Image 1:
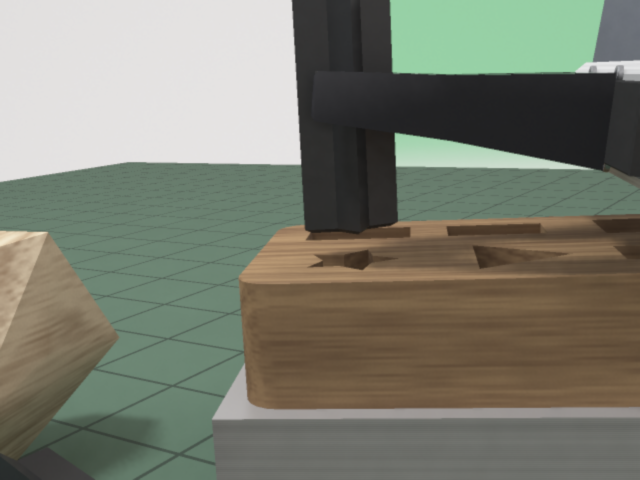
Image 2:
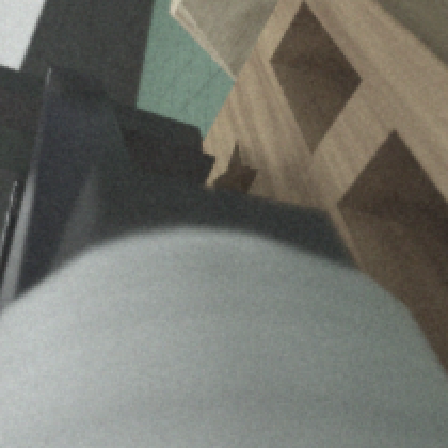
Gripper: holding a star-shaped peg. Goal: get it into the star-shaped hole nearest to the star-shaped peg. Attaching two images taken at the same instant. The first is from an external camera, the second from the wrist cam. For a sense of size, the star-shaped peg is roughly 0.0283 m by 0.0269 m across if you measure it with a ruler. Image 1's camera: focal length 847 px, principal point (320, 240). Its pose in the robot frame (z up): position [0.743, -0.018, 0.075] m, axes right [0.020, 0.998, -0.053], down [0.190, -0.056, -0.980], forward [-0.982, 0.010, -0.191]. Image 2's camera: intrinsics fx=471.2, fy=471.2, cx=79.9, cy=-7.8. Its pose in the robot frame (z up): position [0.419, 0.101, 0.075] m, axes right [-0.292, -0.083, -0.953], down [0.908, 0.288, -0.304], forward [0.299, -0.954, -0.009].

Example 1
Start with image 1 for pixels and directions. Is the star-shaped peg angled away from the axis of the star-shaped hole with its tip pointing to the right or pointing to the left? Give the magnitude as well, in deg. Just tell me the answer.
0°
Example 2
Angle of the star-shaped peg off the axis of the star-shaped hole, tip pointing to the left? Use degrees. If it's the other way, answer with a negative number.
0
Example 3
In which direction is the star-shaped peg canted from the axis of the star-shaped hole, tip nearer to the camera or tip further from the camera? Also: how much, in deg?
0°
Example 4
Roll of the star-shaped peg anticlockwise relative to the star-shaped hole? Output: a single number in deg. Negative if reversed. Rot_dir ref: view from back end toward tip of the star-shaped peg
0
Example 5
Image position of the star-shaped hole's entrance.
(350, 259)
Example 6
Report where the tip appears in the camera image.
(348, 227)
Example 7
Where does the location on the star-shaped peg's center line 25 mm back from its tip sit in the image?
(344, 144)
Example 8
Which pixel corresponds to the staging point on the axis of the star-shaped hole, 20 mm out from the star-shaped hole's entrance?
(346, 194)
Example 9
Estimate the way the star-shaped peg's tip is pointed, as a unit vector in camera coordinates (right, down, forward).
[0.05, 0.98, 0.19]
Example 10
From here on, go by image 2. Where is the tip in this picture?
(195, 182)
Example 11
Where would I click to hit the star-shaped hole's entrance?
(231, 193)
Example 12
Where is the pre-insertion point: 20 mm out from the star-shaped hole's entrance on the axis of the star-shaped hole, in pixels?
(160, 171)
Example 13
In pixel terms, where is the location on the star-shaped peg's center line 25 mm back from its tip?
(106, 154)
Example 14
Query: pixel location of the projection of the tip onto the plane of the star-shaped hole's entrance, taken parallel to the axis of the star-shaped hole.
(231, 193)
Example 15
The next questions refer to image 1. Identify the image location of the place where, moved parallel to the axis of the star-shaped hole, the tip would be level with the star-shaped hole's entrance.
(350, 259)
